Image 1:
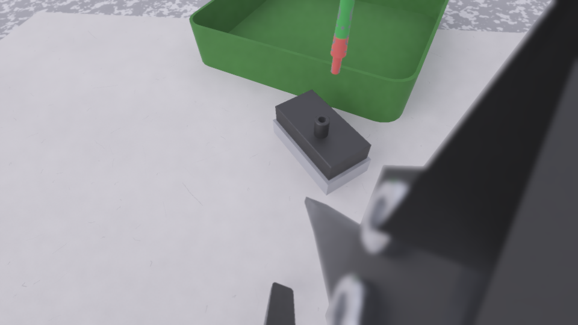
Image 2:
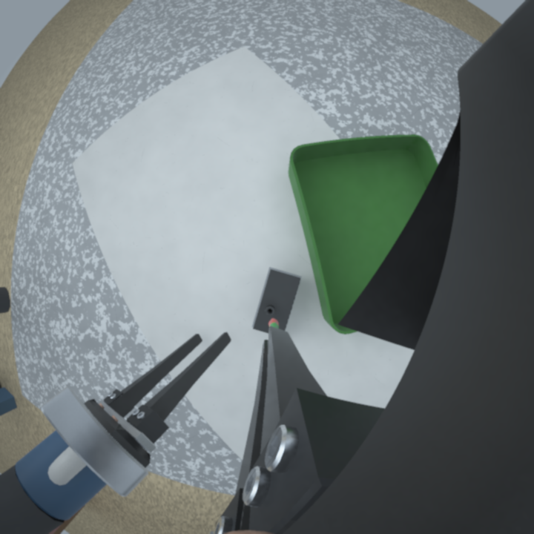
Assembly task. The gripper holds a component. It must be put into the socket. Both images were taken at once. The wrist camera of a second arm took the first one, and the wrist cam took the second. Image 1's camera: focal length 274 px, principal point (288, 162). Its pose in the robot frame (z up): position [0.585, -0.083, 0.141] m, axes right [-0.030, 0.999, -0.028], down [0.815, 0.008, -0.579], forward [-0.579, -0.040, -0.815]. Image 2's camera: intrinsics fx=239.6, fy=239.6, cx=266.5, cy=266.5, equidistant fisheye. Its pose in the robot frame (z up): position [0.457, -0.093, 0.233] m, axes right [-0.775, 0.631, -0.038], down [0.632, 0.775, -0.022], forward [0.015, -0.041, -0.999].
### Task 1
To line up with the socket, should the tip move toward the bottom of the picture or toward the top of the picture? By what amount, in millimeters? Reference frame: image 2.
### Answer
2.2 mm up
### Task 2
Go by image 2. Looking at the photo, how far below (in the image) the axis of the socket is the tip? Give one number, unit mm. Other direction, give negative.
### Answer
2.2
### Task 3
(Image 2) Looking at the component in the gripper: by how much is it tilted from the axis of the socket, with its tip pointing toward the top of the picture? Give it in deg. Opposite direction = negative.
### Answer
1
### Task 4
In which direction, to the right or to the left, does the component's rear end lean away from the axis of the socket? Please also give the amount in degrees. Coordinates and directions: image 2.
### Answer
2° right
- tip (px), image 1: (335, 71)
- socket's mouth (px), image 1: (322, 119)
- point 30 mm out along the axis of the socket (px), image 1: (327, 71)
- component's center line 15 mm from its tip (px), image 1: (340, 39)
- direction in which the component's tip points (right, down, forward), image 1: [-0.01, 0.59, 0.81]
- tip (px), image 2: (273, 320)
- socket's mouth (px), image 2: (269, 311)
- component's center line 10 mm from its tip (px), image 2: (273, 324)
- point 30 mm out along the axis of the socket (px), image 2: (268, 318)
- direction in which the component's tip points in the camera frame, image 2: [0.00, 0.00, 1.00]
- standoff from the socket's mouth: 29.0 mm
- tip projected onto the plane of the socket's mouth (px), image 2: (273, 313)
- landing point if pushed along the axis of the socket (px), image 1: (329, 118)
